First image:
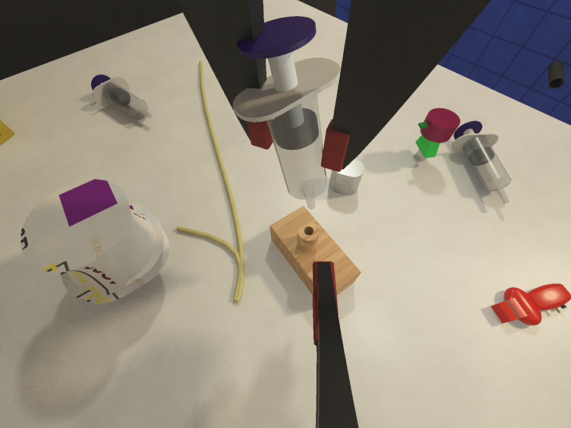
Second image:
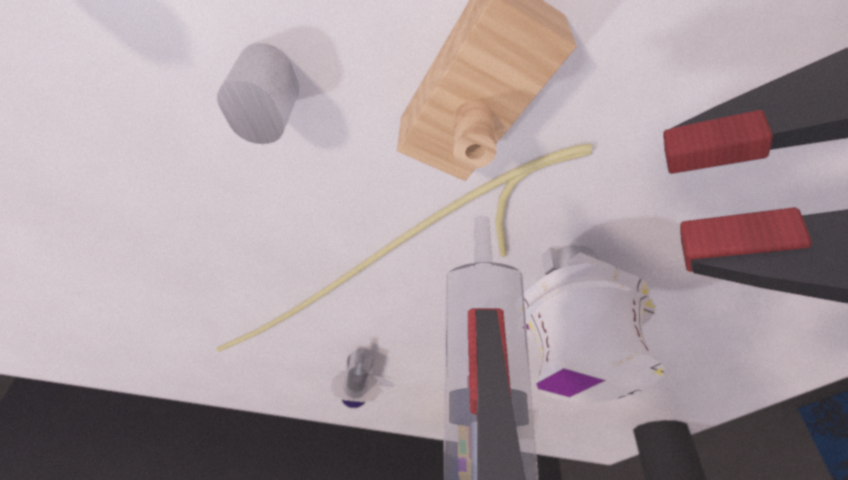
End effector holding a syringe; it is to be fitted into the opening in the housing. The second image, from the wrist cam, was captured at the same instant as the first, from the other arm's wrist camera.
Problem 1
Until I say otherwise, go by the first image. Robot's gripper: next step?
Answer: Tilt the syringe's rear end 12° right and 4° toward the camera, pivoting on its leading end. Move the syringe 0.8 mm away from the camera. Then slide it straight in.
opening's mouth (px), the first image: (308, 230)
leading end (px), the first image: (311, 206)
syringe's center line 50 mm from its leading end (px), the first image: (294, 122)
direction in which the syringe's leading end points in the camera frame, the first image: [0.20, 0.59, 0.79]
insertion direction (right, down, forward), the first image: [0.00, 0.51, 0.86]
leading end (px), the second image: (481, 219)
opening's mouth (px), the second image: (474, 152)
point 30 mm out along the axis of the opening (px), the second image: (479, 224)
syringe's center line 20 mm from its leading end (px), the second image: (484, 289)
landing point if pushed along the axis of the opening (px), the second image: (477, 152)
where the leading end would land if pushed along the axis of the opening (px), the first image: (308, 231)
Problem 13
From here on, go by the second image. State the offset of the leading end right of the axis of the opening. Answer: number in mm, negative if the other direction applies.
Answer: 0.8
